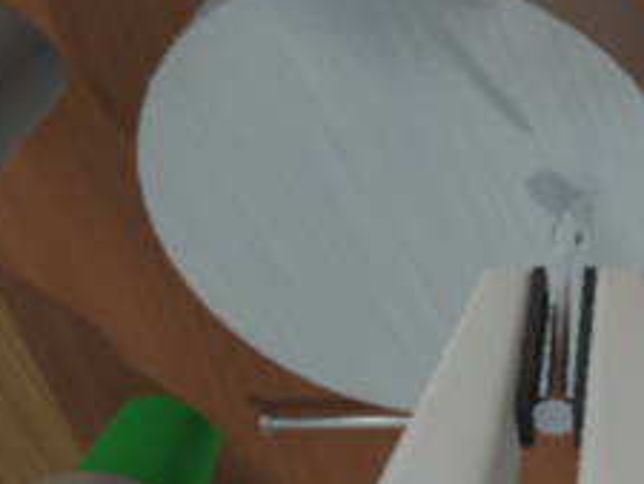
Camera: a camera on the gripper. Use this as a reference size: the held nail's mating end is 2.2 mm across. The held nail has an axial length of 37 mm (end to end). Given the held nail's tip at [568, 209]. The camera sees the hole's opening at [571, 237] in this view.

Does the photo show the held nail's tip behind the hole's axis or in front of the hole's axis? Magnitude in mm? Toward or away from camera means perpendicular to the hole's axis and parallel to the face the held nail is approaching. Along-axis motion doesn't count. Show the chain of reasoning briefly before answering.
Tip at [568, 209], hole at [571, 237]
Gap along the axis ≈ 1.6 mm
Pushed straight in, it lands at [570, 201]
Its miss has a component of 35.5 px toward the viewer
Scale that way ≈ 6.13 px/mm
Offset = 35.5 / 6.13 = 5.8 mm
=> in front, 5.8 mm
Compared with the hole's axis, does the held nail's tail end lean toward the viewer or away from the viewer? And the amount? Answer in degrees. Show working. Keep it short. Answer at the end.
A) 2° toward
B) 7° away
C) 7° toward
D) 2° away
If it were straight, the held nail would be seen about 36° from end-on
It's seen about 34° from end-on
Its tail end leans 36 - 34 = 2° toward the viewer, so its tip points away from the viewer
=> A
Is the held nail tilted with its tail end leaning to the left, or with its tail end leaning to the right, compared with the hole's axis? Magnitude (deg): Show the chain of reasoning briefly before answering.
Tip at [568, 209]
30 mm back along its center line: [558, 369]
If it were straight, that would be at [543, 375]
The difference has a component of 14.0 px to the right
At about 9.44 px/mm, that's 14.0 / 9.44 = 1.5 mm
Its tail end leans asin(1.5 / 30) = 3° that way, so its tip points to the left
=> right, 3°
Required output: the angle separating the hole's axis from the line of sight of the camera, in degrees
38°
